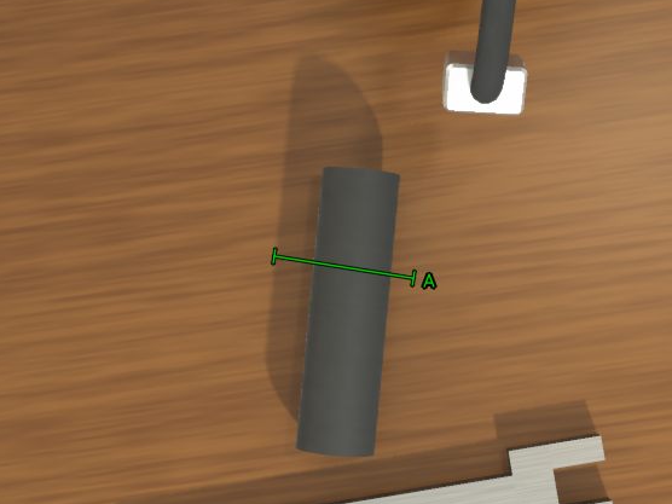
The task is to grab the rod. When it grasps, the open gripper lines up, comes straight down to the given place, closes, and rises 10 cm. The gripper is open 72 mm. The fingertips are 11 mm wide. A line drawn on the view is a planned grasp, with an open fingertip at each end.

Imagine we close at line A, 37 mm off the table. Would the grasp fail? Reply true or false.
true
